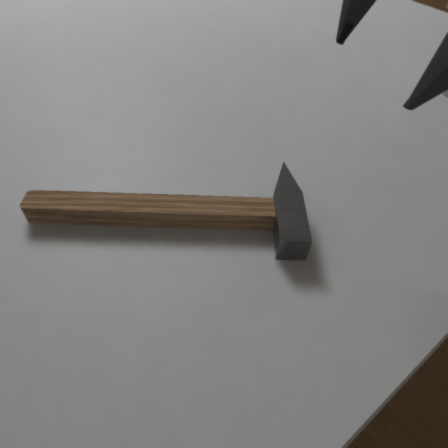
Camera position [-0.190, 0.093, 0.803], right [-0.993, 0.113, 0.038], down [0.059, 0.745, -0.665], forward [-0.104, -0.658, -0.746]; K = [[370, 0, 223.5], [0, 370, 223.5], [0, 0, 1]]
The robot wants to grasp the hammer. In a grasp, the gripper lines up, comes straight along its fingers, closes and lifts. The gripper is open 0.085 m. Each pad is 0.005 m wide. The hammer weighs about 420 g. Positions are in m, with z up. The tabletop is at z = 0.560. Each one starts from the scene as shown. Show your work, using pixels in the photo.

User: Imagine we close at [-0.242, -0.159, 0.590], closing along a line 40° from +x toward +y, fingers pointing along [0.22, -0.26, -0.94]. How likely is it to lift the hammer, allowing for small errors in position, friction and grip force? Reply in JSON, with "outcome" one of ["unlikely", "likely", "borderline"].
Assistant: Open fingertips: [206, 191] and [270, 148]
Their height above the table: 0.030 m
Way in: clear.
Between the pads: nothing. They close 0.011 m short of it.
Answer: {"outcome": "unlikely"}

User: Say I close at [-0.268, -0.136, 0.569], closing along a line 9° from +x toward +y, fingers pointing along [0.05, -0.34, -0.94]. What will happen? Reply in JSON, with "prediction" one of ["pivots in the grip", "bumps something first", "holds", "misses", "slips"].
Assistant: Open fingertips: [226, 209] and [314, 194]
Their height above the table: 0.009 m
Way in: a finger hits the hammer at [228, 207].
Answer: {"prediction": "bumps something first"}
